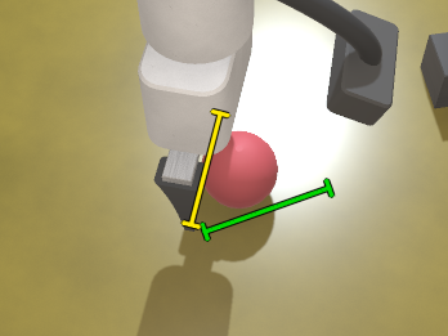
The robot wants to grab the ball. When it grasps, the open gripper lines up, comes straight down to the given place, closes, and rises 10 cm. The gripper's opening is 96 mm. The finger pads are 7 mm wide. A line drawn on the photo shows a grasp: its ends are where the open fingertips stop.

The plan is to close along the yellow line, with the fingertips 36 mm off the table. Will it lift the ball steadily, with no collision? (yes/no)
no
